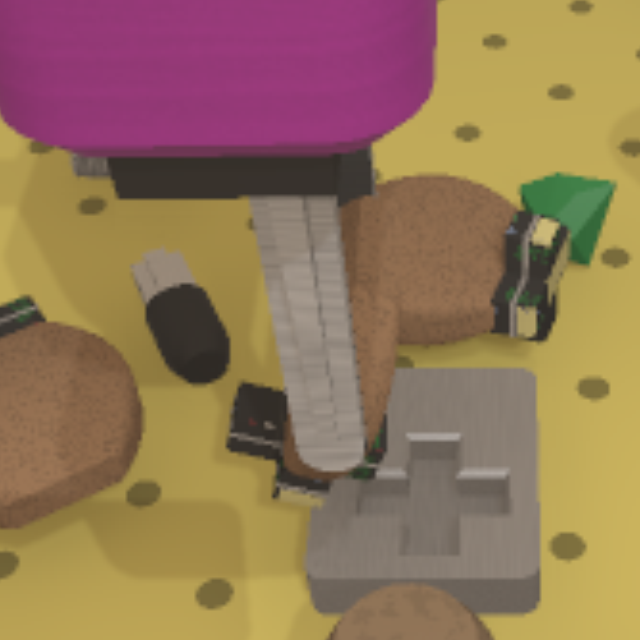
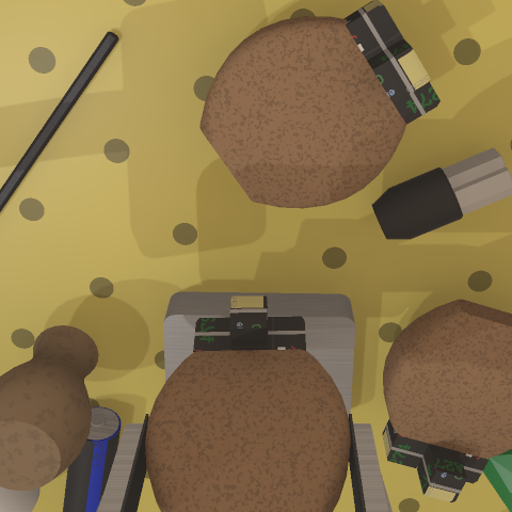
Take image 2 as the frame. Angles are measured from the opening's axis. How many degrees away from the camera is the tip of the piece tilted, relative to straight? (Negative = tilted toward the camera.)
-21°

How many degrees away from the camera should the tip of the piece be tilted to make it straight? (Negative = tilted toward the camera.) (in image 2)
21°

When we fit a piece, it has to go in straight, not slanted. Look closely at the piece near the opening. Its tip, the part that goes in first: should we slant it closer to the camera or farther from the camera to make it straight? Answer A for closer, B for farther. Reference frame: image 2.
B

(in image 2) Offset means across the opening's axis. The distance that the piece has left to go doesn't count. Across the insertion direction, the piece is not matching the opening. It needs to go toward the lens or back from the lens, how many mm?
Back from the lens, 25 mm.

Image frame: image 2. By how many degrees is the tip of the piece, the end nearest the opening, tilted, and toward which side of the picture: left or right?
2° to the left

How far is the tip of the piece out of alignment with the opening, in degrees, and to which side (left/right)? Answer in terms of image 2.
2 degrees, left

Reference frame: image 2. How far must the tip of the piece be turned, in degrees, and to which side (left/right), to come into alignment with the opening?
2 degrees, right

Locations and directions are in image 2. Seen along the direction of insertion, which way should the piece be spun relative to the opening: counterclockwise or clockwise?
It should be spun clockwise.

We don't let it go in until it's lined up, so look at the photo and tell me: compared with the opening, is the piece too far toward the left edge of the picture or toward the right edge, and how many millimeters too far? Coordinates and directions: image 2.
Toward the right edge, 3 mm

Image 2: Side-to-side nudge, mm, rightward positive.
-3 mm
